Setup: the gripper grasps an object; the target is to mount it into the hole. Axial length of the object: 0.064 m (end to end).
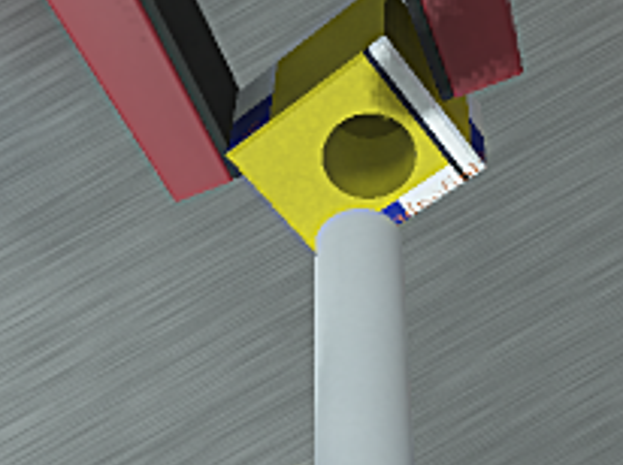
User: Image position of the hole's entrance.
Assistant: [369, 157]

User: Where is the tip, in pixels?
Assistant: [358, 243]

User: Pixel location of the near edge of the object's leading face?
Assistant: [360, 208]

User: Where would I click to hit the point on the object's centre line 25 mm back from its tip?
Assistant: [363, 415]

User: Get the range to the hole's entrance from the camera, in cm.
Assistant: 16.6 cm

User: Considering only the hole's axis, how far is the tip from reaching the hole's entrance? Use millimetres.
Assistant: 25 mm

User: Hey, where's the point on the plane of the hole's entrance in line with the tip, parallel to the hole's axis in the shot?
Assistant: [362, 127]

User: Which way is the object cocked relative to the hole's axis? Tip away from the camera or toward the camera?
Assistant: Toward

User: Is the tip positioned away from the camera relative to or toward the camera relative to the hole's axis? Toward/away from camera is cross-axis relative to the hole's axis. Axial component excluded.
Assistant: Toward

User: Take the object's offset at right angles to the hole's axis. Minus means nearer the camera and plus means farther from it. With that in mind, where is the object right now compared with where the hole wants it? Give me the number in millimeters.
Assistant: -4 mm

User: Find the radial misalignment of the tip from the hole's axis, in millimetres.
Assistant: 4 mm
